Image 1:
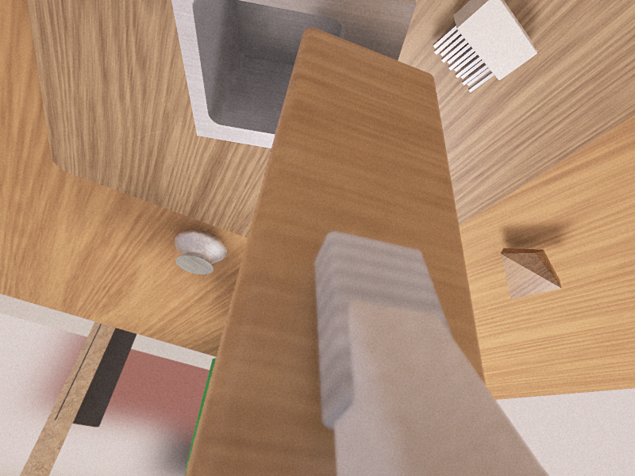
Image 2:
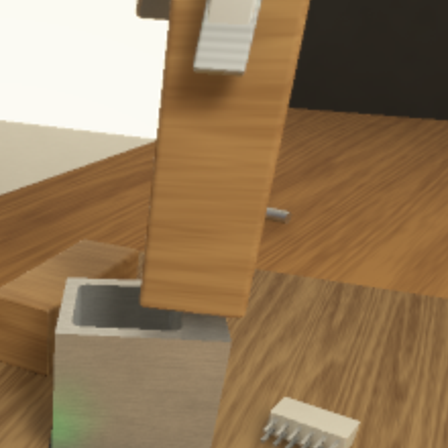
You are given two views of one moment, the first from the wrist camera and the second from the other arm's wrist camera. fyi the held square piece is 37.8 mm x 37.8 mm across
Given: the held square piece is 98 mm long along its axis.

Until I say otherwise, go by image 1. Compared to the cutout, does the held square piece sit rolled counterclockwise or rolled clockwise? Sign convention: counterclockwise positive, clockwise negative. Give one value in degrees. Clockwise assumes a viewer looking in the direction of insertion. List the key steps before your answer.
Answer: Across its leading end, its midline runs from (290, 88) to (400, 127)
Matched to the cutout, that would run from (288, 98) to (405, 119)
So it's rolled about 10° clockwise
Final answer: -10
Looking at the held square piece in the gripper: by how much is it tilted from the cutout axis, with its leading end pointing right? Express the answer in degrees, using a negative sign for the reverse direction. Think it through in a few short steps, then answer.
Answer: Leading end at (347, 108)
50 mm back along its center line: (336, 243)
If it were straight, that would be at (336, 243)
The difference has a component of 0.0 px right
At about 4.43 px/mm, that's 0.0 / 4.43 = 0.0 mm
Its back end leans asin(0.0 / 50) = 0° that way
Final answer: 0
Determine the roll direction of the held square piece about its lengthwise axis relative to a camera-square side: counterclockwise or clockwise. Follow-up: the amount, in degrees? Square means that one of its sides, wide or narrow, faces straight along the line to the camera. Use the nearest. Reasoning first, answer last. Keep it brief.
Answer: Across its leading end, its midline runs from (290, 88) to (400, 127)
Square to the camera, that would run from (288, 105) to (407, 112)
So it's rolled about 18° clockwise
Final answer: 18 degrees clockwise
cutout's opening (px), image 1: (267, 79)
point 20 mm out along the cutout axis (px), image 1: (254, 119)
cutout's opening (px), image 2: (126, 305)
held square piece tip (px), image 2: (195, 293)
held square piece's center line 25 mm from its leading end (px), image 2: (205, 229)
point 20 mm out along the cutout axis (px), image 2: (131, 257)
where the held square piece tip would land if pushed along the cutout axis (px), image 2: (193, 309)
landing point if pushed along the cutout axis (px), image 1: (348, 96)
